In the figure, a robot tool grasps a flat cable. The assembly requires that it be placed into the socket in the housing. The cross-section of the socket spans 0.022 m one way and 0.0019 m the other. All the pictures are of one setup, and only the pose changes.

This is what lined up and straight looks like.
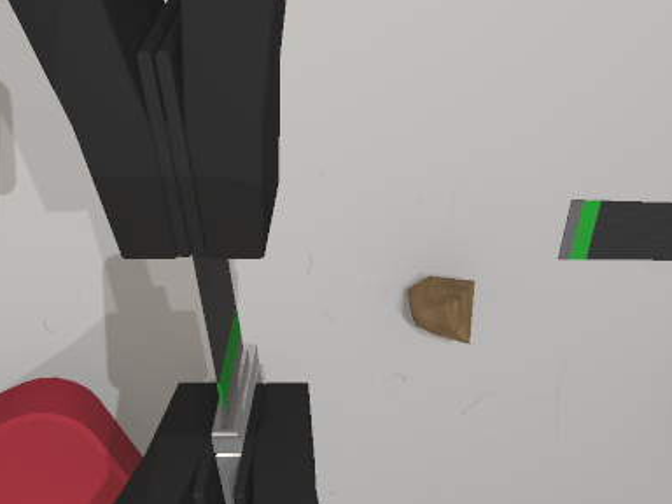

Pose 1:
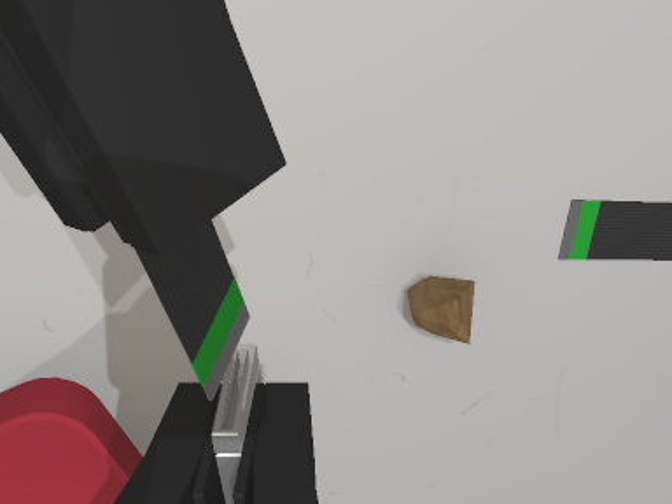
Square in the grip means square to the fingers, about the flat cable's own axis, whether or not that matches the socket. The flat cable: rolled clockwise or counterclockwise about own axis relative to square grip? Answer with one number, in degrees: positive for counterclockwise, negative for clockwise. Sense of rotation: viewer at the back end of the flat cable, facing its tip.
29
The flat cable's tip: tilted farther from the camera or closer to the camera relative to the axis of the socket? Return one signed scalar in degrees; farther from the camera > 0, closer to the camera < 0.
4
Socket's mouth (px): (234, 385)
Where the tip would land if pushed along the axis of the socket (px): (235, 385)
